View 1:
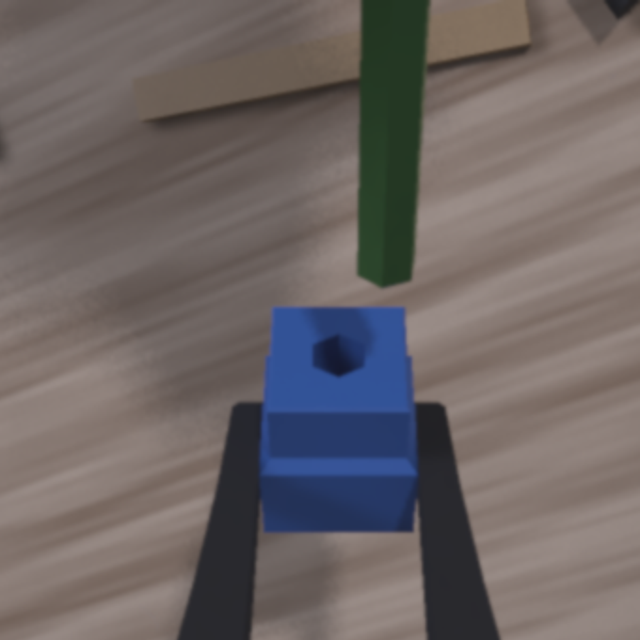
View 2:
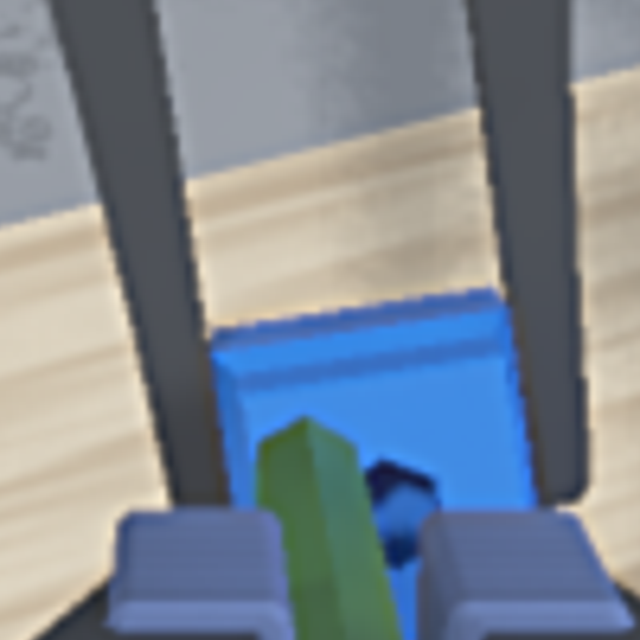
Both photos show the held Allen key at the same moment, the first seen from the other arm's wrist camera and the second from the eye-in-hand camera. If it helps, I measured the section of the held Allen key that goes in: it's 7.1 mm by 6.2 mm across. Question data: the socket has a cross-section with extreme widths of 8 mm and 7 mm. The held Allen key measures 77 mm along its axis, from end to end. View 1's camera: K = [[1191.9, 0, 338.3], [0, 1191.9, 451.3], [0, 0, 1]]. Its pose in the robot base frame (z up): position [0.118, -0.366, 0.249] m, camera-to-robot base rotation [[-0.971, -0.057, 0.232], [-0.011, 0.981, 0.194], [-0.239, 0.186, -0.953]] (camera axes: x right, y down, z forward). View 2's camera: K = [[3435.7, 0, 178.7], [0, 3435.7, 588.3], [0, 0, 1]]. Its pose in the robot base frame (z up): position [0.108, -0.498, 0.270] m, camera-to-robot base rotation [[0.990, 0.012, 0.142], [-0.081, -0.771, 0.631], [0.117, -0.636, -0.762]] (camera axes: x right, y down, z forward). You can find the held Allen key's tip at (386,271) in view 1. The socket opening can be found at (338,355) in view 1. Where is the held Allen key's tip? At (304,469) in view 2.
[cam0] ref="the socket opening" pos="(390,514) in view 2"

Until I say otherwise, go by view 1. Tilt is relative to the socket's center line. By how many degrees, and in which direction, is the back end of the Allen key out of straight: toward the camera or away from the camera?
2°, away from the camera
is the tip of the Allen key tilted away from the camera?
no
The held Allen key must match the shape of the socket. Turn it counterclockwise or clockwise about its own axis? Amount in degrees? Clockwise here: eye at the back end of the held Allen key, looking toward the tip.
counterclockwise, 9 degrees
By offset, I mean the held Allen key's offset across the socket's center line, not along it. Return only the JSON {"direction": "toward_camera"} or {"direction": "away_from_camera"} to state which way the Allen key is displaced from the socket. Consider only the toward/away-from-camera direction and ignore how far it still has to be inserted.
{"direction": "toward_camera"}
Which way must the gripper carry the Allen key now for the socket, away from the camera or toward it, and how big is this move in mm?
Away from the camera, 8 mm.
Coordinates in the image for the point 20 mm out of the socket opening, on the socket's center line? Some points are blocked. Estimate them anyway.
(338,236)
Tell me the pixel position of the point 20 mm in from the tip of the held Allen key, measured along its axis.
(391,116)
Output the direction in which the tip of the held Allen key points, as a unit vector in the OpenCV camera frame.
[0.00, 0.67, 0.74]
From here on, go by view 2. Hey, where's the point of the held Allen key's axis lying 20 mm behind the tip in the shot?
(317,545)
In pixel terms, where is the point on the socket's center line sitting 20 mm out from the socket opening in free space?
(407,574)
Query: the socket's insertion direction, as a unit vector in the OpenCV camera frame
[0.01, -0.21, 0.98]
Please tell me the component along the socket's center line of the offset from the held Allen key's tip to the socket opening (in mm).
21 mm
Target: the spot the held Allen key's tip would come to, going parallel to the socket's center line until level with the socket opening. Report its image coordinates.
(295,413)
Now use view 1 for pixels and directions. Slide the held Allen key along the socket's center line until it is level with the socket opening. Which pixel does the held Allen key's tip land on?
(380,399)
